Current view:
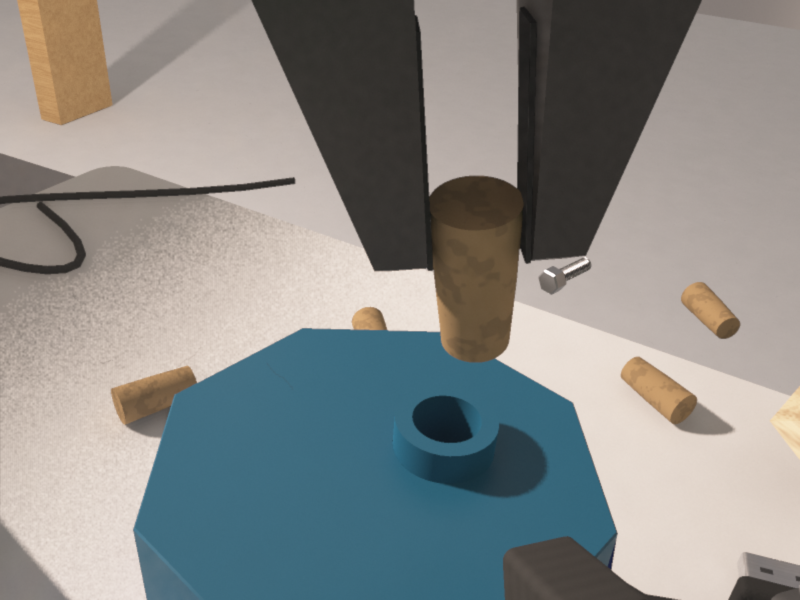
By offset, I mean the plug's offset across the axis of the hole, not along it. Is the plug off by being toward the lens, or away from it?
Toward the lens, 10 mm.
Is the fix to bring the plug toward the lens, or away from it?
Away from the lens, 10 mm.
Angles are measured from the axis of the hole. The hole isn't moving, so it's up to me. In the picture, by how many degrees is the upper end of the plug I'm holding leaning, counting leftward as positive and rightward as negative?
6°
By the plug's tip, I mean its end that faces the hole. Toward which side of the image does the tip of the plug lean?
Right
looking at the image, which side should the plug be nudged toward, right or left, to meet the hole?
left
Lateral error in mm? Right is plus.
3 mm
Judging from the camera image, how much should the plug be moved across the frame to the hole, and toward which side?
3 mm toward the left
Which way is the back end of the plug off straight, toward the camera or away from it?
Toward the camera, by 9°.
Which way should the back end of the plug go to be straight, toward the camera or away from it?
Away from the camera, by 9°.
